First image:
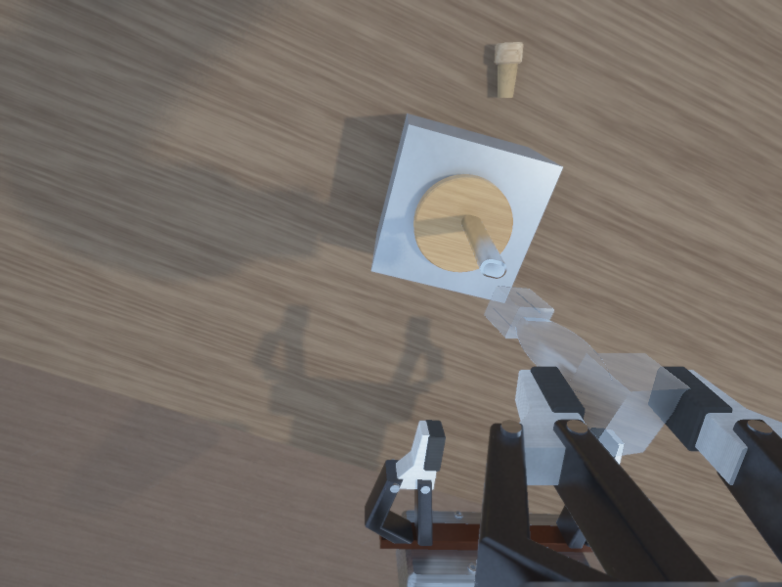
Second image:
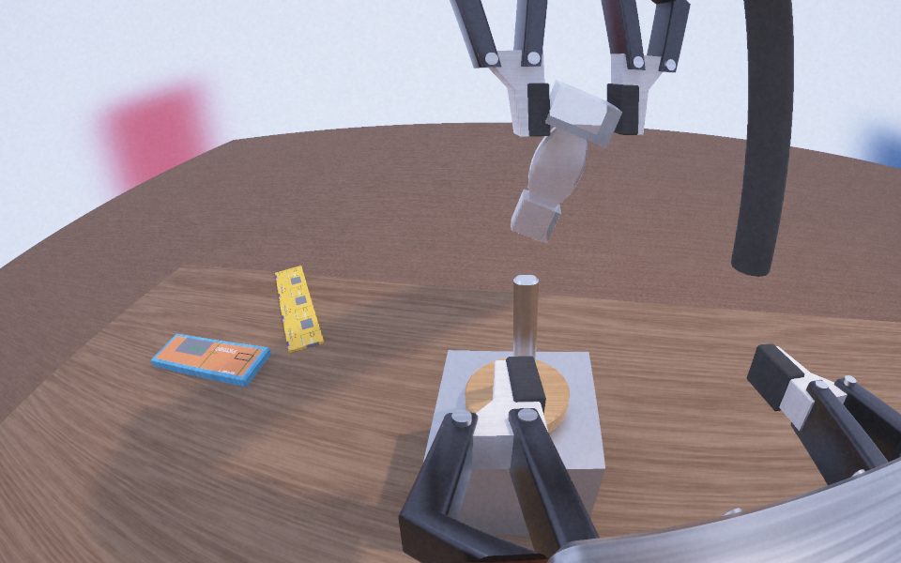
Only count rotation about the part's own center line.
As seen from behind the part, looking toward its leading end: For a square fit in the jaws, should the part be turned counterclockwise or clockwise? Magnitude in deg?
Counterclockwise, 17°

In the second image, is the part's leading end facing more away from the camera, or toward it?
Away
